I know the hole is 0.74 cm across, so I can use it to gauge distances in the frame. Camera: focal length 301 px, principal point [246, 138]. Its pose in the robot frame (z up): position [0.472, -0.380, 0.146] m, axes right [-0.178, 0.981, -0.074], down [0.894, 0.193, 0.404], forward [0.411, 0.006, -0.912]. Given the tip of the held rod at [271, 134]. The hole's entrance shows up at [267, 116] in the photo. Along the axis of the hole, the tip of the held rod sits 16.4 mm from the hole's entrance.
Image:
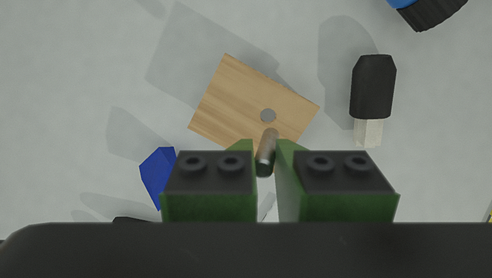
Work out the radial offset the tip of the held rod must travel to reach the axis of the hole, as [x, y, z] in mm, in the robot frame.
[-2.1, -2.0, 0.0]
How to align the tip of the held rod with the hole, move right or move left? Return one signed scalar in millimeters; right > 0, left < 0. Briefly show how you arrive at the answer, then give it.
Leading end at [271, 134], hole at [267, 116]
Gap along the axis ≈ 16.4 mm
Pushed straight in, it lands at [271, 121]
Its miss has a component of 3.2 px right
Scale that way ≈ 2.15 px/mm
Offset = 3.2 / 2.15 = 1.5 mm
=> -1.5
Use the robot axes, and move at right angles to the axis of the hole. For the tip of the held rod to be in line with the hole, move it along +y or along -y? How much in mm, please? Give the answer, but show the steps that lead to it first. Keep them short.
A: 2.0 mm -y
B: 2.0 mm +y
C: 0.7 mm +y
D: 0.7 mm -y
Move right ≈ -1.5 mm, along [-0.20, 0.98, 0.00]
Move farther from the camera ≈ -2.4 mm, along [0.98, 0.20, 0.00]
y: -1.5 × 0.98 + -2.4 × 0.2 = -2.0 mm
=> A
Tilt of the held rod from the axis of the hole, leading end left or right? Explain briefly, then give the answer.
Leading end at [271, 134]
30 mm back along its center line: [263, 165]
If it were straight, that would be at [271, 170]
The difference has a component of 8.1 px left
At about 3.07 px/mm, that's 8.1 / 3.07 = 2.6 mm
Its back end leans asin(2.6 / 30) = 5° that way, so its leading end points right
=> right
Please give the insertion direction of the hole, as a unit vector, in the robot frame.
[0.00, 0.00, -1.00]
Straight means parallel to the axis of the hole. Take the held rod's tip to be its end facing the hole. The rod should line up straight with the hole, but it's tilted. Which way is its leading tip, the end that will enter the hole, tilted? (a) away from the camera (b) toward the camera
a
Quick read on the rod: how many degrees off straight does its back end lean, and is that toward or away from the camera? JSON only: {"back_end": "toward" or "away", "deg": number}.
{"back_end": "toward", "deg": 3}
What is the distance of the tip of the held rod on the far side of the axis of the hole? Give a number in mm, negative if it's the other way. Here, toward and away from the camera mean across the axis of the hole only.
2.4
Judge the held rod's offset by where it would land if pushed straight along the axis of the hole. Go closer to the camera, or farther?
Closer.
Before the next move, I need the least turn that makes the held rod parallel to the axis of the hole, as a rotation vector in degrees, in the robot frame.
[-6, 2, 0]
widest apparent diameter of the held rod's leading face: 12 px
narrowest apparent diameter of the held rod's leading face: 12 px
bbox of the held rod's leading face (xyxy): [264, 128, 277, 140]
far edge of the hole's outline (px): [267, 123]
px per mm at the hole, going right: 2.2
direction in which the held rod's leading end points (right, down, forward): [0.16, -0.35, 0.92]
